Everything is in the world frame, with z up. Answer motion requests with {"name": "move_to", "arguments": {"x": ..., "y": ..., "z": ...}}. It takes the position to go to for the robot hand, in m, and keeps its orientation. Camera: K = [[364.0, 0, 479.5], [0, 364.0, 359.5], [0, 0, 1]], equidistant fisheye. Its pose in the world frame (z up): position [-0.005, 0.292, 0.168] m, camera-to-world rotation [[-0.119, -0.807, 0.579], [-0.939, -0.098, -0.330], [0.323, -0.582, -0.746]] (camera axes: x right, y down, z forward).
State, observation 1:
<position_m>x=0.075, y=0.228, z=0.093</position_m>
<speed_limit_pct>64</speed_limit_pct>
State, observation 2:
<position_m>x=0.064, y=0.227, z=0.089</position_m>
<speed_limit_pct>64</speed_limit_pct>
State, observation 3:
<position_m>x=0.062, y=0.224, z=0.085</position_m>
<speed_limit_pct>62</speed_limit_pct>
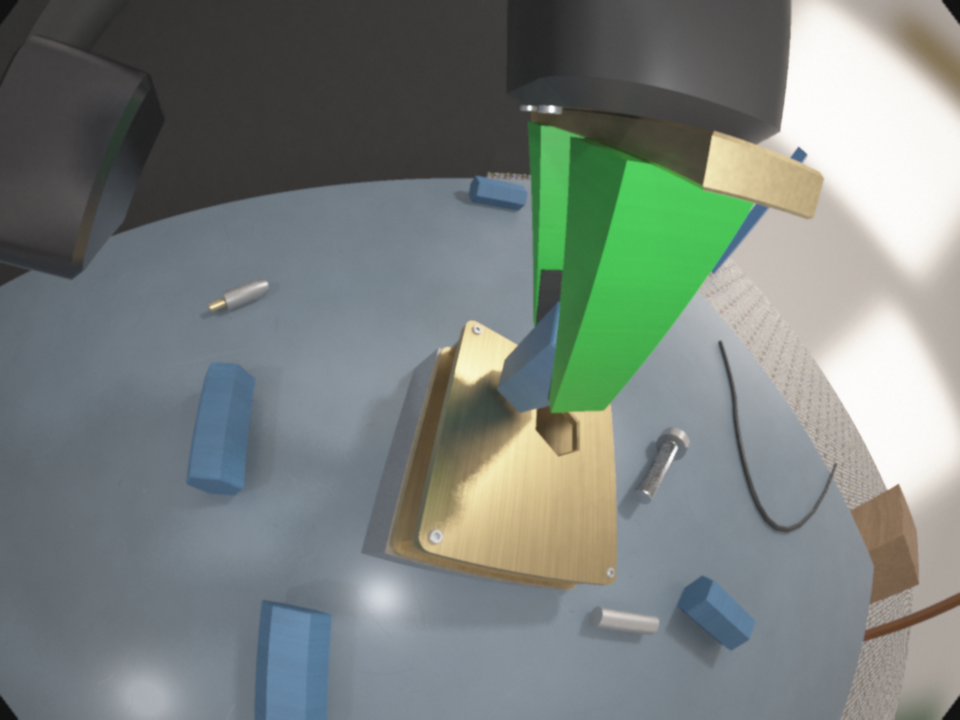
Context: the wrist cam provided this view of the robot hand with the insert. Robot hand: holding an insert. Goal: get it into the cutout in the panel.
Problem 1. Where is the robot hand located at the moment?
x=0.062, y=0.224, z=0.085

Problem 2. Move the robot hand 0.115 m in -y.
{"name": "move_to", "arguments": {"x": 0.062, "y": 0.109, "z": 0.085}}

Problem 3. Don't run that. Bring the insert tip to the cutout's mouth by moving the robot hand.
{"name": "move_to", "arguments": {"x": 0.048, "y": 0.204, "z": 0.072}}

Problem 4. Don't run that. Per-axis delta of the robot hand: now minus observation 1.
x=-0.013, y=-0.004, z=-0.008

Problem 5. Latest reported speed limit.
62%
